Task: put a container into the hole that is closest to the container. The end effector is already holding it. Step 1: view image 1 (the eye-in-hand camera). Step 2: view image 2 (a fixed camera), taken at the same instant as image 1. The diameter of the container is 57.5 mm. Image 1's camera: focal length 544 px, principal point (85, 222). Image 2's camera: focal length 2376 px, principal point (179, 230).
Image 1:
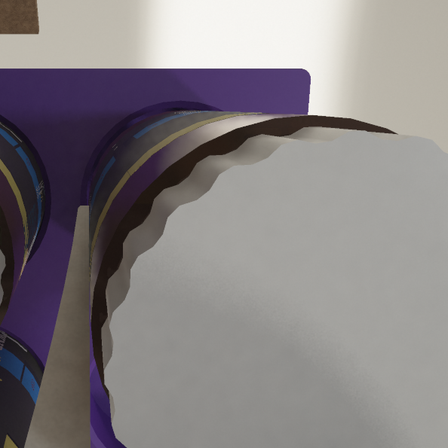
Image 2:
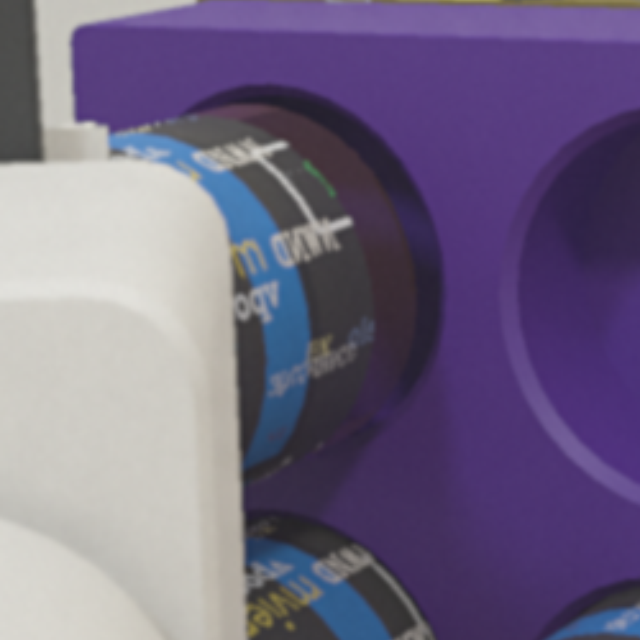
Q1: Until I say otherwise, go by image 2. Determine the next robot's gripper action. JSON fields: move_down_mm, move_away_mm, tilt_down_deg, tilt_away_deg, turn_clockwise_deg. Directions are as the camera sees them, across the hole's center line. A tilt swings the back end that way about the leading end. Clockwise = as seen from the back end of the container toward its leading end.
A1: {"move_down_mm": -0.1, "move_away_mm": 0.3, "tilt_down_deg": 0, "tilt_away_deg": 0, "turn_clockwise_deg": 0}
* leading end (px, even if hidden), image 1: (178, 202)
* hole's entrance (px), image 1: (177, 200)
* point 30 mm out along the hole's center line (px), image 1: (195, 218)
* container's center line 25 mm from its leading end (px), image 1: (194, 218)
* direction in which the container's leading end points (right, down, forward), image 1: [0.00, -0.21, 0.98]
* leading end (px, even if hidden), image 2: (267, 277)
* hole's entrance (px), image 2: (278, 273)
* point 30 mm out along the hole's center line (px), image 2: (172, 311)
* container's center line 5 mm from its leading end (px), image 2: (251, 283)
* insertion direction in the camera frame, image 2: [0.58, -0.18, 0.80]
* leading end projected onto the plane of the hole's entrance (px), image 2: (279, 273)
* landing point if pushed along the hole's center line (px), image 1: (177, 200)
